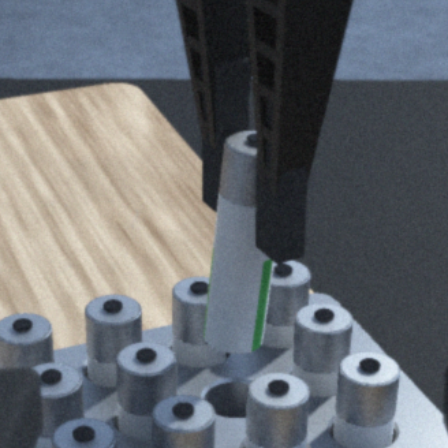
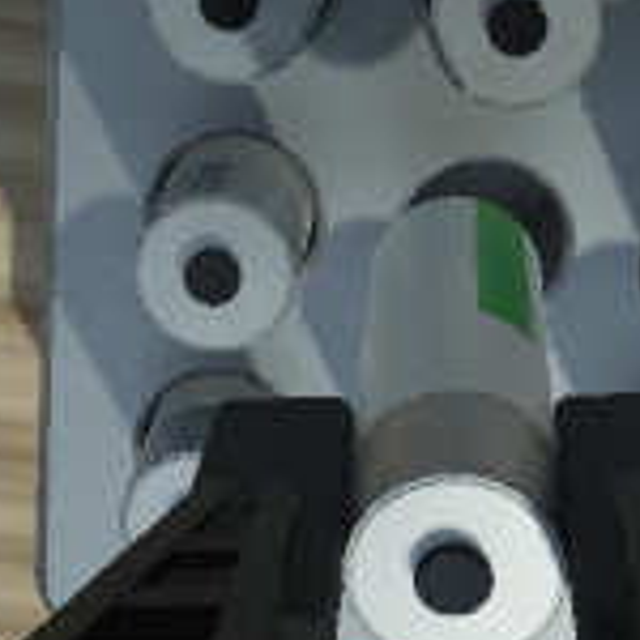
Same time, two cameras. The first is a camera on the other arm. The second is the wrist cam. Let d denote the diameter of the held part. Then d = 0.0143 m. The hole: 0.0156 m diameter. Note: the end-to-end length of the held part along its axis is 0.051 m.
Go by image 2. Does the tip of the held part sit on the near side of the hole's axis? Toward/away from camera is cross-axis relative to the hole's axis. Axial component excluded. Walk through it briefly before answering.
Image 2: tip at (455, 275), hole at (482, 242)
Image 1: tip at (232, 338), hole at (235, 397)
Let g be the gap along the axis, d the offset away from image 2's camera, and s the offset to the right in image 2
s ≈ -2.5 mm
In image 2 it looks 2.6 mm out along the axis: 0.27 g + 0.96 d + 0.02 s = 2.6
In image 1 it looks 14.0 mm out along the axis: 0.81 g + 0.32 d + 0.49 s = 14.0
Solving: g = 19.9 mm, d = -2.8 mm
Answer: Yes
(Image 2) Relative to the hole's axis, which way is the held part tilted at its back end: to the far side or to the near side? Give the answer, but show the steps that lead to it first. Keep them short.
If it were straight, the held part would be seen about 17° from end-on
It's seen about 22° from end-on
Its back end leans 22 - 17 = 5° to the far side, so its tip points to the near side
Answer: Far side
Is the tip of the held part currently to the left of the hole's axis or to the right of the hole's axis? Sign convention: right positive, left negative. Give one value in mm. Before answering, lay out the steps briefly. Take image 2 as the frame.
Tip at (455, 275), hole at (482, 242)
Gap along the axis ≈ 19.9 mm
Pushed straight in, it lands at (454, 214)
Its miss has a component of 27.2 px left
Scale that way ≈ 10.71 px/mm
Offset = 27.2 / 10.71 = 2.5 mm
Answer: -2.5
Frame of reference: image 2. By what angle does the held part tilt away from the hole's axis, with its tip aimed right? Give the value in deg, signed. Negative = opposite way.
0
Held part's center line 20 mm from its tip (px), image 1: (242, 264)
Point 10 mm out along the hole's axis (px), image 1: (236, 364)
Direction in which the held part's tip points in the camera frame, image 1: [-0.08, 0.82, 0.56]
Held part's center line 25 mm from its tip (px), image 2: (454, 403)
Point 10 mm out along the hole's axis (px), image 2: (484, 273)
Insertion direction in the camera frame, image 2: [0.05, -0.37, 0.93]
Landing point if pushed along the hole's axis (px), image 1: (231, 406)
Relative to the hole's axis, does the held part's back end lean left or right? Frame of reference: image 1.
Right
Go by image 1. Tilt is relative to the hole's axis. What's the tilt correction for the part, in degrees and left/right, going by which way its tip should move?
5° right
